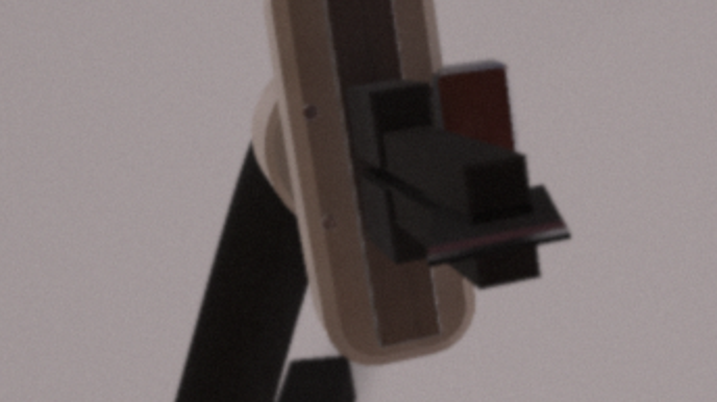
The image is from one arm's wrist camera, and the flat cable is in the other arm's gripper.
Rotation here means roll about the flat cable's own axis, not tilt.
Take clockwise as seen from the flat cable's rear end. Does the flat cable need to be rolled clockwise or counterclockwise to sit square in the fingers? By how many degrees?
4° counterclockwise

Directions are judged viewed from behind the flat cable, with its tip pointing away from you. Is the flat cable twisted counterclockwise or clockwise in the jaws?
clockwise
